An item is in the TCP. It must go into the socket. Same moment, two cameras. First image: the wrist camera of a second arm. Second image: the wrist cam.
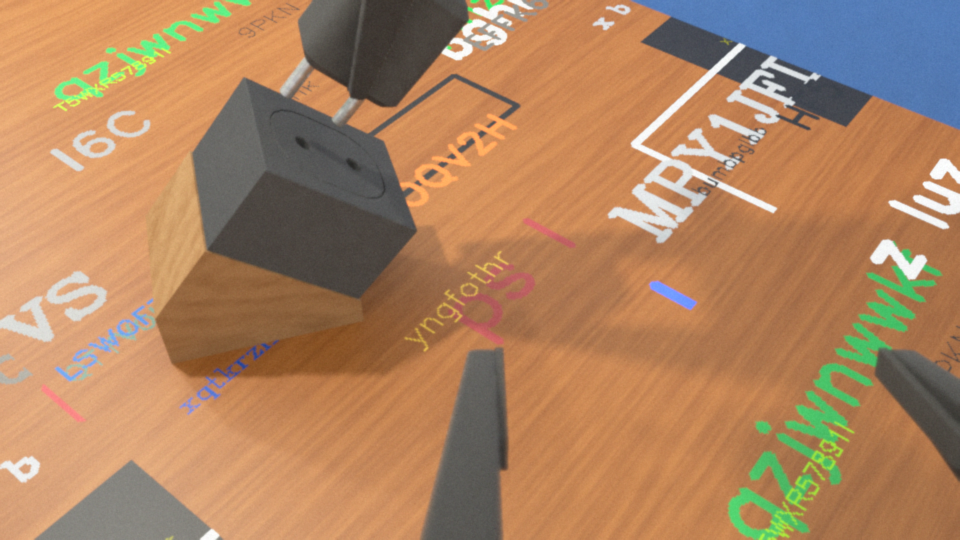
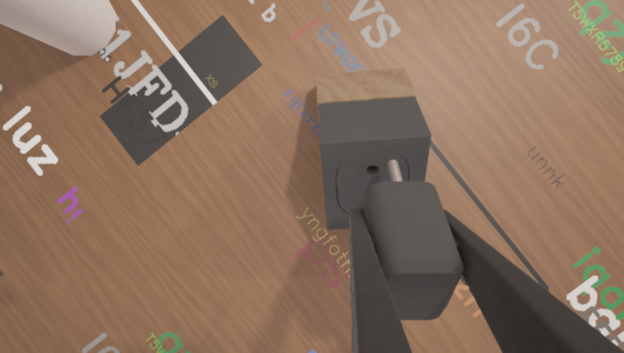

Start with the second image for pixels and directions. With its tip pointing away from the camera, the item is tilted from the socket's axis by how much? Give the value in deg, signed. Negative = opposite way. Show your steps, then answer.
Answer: If it were straight, the item would be seen about 42° from end-on
It's seen about 44° from end-on
Its tail end leans 44 - 42 = 2° farther from the camera, so its tip points closer to the camera
Final answer: -2
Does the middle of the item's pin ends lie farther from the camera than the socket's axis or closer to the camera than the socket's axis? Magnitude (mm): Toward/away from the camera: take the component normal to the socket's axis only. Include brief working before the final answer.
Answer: The second image: tip at x=389, y=180, socket at x=372, y=186
The first image: tip at x=311, y=109, socket at x=329, y=154
Let g be the gap along the axis, d the offset away from the second image's camera, and s the offset to the right in the second image
s ≈ 7.9 mm
In the second image it looks -1.5 mm out along the axis: 0.67 g + 0.74 d - 0.02 s = -1.5
In the first image it looks -12.3 mm across the axis (right is positive): 0.75 d - 0.66 s = -12.3
Solving: g = 8.4 mm, d = -9.4 mm
Final answer: Closer, 9.4 mm
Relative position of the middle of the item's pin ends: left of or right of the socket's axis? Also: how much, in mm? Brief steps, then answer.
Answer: Tip at x=389, y=180, socket at x=372, y=186
Gap along the axis ≈ 8.5 mm
Pushed straight in, it lands at x=386, y=167
Its miss has a component of 17.5 px right
Scale that way ≈ 2.23 px/mm
Offset = 17.5 / 2.23 = 7.8 mm
Final answer: Right, 7.8 mm
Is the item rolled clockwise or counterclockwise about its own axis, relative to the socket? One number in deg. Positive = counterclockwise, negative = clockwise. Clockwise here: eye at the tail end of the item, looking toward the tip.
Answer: -5
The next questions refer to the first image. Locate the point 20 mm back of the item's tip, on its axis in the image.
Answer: x=350, y=61
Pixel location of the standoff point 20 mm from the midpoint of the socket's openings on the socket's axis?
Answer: x=365, y=106
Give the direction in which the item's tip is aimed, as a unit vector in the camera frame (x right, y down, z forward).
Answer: [-0.64, 0.65, 0.40]
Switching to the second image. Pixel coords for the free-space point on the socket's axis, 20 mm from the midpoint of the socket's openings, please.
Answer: x=377, y=217
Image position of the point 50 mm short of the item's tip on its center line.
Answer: x=412, y=282
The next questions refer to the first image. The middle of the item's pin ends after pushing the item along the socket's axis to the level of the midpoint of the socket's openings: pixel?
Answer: x=296, y=129
